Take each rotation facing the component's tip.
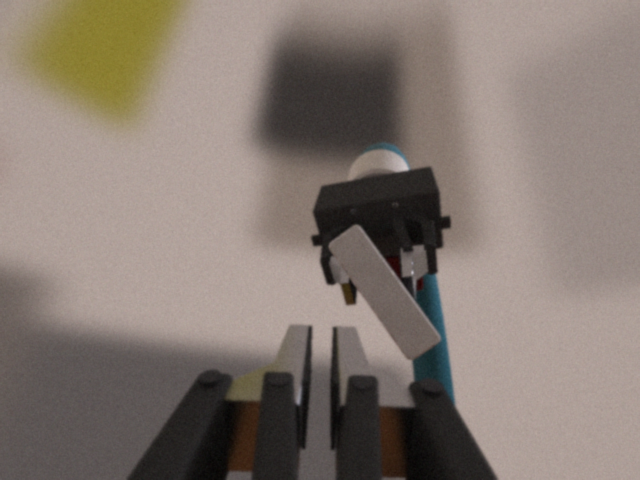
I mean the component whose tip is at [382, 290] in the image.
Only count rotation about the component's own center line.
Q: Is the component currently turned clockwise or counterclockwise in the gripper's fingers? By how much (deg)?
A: Counterclockwise, 29°
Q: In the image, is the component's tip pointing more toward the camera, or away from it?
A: Toward
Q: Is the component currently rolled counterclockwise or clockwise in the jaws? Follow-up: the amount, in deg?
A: Counterclockwise, 29°
